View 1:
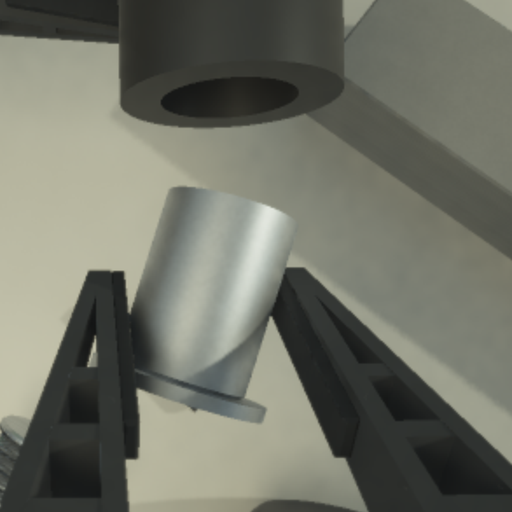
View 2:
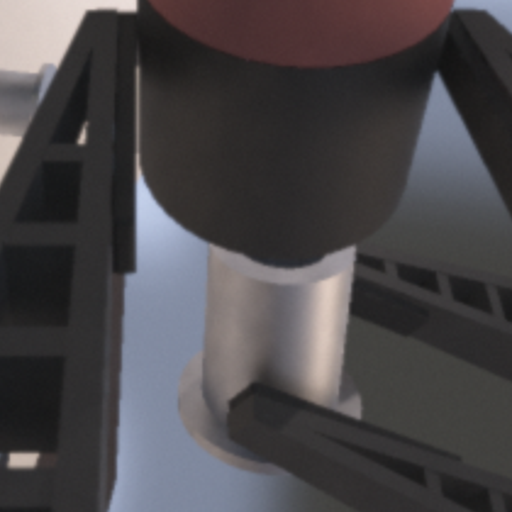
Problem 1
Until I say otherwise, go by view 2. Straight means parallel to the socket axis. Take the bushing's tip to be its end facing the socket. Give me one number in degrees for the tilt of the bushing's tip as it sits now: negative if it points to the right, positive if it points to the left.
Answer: +3°

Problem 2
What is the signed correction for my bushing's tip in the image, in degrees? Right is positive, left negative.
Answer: 3°

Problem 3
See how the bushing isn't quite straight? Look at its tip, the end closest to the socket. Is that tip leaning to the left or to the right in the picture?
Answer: Left

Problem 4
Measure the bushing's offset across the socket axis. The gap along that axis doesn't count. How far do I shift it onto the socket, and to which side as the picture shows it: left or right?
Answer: 3 mm to the left

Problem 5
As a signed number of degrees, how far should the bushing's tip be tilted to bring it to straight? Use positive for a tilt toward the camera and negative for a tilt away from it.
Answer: +18°
